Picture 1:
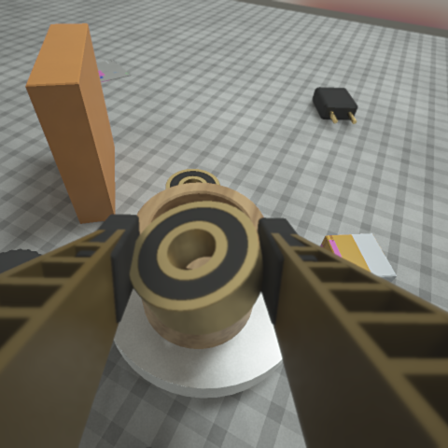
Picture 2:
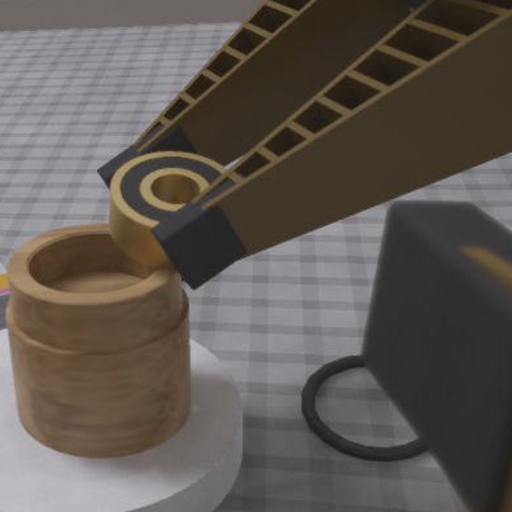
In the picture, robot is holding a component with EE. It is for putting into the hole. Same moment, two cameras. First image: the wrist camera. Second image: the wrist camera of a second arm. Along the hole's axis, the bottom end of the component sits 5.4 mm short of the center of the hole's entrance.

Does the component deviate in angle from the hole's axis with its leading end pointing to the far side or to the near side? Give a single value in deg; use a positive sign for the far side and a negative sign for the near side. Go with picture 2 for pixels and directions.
15
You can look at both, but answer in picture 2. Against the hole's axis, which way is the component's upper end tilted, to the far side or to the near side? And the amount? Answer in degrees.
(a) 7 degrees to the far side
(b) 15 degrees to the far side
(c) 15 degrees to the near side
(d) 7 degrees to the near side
c
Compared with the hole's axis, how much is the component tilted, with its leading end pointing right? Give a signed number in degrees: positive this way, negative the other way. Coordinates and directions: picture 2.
-5
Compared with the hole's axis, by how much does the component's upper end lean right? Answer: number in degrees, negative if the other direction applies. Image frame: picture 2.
5
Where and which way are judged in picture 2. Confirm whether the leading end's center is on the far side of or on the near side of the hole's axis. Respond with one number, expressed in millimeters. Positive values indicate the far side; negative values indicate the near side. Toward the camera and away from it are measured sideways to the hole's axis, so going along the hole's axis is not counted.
9.5
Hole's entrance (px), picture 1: (200, 225)
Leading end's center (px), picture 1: (203, 275)
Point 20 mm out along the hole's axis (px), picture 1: (201, 187)
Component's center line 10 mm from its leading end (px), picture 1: (195, 258)
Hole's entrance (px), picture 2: (92, 260)
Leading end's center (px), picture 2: (171, 226)
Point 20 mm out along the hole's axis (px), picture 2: (88, 201)
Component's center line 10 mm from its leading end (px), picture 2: (174, 201)
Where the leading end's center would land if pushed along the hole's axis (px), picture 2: (172, 242)
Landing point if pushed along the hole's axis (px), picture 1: (203, 284)
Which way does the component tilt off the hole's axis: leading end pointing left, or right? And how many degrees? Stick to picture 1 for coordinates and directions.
Right, 16 degrees
